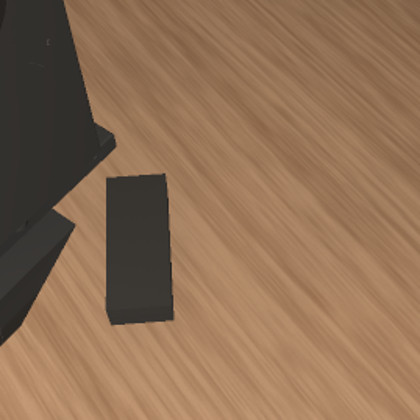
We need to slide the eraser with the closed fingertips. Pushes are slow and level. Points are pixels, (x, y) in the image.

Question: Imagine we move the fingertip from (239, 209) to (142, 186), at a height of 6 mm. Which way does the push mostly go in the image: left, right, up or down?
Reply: left

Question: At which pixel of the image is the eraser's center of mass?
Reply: (139, 246)

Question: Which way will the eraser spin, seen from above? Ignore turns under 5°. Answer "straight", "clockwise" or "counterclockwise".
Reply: counterclockwise
